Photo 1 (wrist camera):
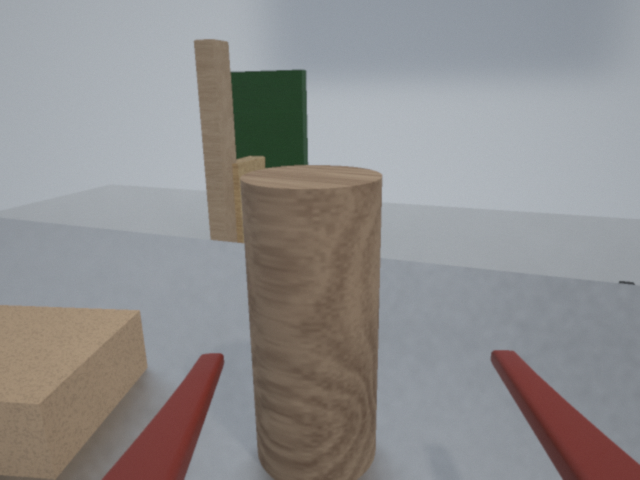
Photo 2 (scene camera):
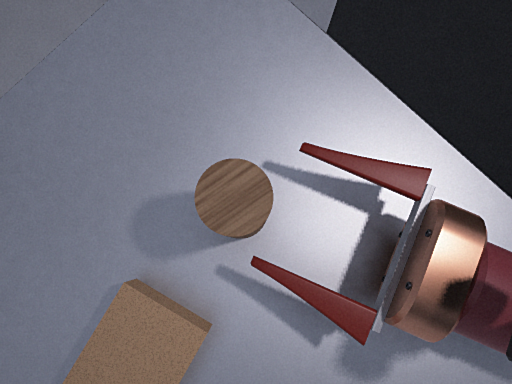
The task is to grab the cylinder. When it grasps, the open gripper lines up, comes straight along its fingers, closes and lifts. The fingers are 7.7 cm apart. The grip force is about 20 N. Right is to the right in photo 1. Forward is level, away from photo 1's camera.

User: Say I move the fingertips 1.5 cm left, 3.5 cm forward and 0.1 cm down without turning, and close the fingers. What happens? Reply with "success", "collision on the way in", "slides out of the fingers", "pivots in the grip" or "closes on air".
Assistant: success

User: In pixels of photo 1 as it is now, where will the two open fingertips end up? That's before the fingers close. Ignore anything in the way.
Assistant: (200, 312) and (414, 309)

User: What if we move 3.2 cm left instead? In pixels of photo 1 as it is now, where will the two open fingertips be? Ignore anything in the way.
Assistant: (114, 360) and (380, 357)

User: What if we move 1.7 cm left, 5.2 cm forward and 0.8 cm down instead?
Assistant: (206, 307) and (400, 305)

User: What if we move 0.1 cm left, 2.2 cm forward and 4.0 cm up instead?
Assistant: (224, 208) and (474, 205)

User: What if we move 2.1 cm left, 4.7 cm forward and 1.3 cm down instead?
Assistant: (197, 325) and (393, 322)
